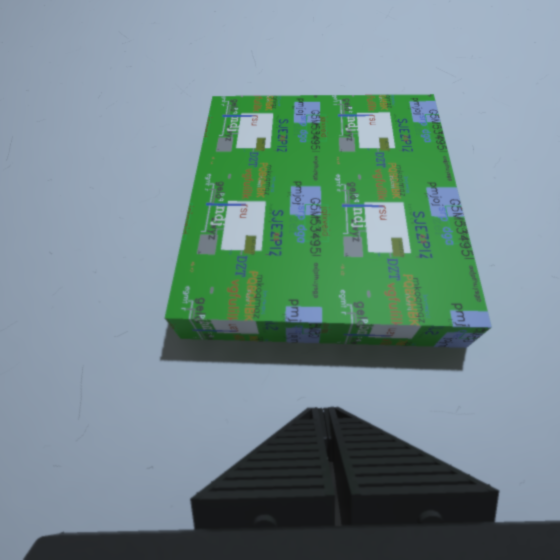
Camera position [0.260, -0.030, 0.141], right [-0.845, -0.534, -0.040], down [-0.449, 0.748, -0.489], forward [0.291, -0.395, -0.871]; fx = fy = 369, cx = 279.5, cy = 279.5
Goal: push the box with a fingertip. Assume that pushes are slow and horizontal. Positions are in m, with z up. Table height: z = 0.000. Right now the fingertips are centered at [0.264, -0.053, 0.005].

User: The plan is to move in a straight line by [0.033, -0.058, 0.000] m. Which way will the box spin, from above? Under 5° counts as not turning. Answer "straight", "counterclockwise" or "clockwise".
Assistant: straight

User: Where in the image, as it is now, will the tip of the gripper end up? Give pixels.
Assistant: [321, 258]

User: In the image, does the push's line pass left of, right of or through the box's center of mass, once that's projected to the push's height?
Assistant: Through it
